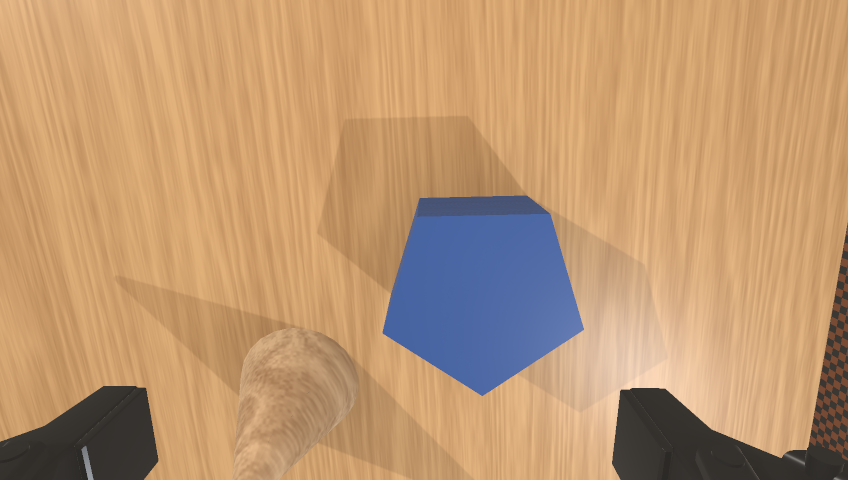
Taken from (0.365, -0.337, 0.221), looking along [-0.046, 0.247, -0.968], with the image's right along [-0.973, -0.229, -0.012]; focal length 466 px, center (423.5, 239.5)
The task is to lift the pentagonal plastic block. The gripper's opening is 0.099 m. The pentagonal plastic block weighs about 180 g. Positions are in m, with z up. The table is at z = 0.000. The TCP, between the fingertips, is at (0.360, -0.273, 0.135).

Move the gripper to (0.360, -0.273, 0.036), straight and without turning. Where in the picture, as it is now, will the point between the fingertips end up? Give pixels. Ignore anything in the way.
(405, 275)

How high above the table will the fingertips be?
0.036 m

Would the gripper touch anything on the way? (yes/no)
yes

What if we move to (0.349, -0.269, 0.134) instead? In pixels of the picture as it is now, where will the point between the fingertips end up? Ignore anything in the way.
(428, 450)

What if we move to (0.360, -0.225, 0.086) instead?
(367, 454)

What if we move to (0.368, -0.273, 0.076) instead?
(376, 310)

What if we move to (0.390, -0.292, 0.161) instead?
(188, 390)

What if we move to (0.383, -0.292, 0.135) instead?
(291, 321)

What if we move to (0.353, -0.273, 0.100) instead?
(416, 353)
